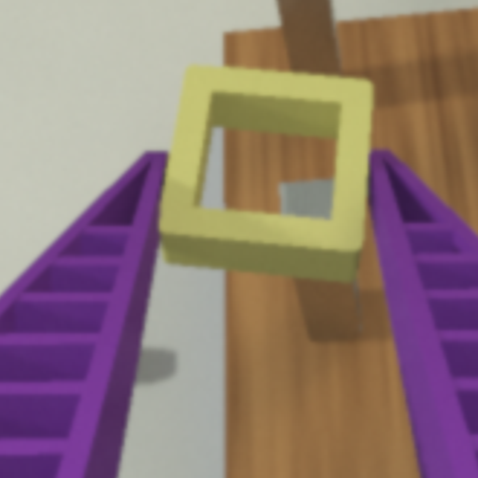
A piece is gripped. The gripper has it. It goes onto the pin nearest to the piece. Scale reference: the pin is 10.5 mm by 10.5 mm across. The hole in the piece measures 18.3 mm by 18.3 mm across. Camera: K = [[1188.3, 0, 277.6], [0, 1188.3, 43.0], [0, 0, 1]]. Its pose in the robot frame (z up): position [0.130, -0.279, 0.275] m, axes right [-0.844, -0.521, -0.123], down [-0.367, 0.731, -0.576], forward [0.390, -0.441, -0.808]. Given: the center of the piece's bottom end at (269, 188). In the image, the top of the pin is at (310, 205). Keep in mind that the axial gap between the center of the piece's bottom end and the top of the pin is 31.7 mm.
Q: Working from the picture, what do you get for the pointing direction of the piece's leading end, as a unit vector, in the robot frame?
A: [0.11, 0.08, -0.99]
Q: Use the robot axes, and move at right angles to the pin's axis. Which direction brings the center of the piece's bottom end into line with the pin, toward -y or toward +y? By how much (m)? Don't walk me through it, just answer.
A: -y, 0.0131 m
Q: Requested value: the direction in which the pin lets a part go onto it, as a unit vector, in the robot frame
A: [0.00, 0.00, -1.00]
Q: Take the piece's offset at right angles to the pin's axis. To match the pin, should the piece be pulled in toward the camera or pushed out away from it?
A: Pushed out
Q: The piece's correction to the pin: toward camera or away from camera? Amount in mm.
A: Away from camera, 12.8 mm.
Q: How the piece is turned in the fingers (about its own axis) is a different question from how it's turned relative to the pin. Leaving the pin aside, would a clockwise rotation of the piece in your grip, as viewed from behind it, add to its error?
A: Yes
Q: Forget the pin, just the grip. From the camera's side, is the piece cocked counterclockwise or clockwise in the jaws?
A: clockwise
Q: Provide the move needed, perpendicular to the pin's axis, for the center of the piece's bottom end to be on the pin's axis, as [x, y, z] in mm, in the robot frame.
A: [4.7, -13.1, 0.0]
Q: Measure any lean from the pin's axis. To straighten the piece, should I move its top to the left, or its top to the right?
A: Top to the left
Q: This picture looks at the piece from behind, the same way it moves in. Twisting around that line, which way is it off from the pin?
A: Clockwise.
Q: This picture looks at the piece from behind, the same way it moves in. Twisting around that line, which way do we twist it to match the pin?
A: Counterclockwise.
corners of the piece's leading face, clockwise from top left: (189, 100), (368, 117), (357, 284), (161, 264)
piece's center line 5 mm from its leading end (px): (269, 170)
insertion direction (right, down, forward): [0.12, 0.58, 0.81]
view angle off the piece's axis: 29°
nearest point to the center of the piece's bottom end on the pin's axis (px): (289, 105)
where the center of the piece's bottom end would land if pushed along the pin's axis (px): (294, 281)
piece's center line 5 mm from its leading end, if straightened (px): (264, 170)
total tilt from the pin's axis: 8°
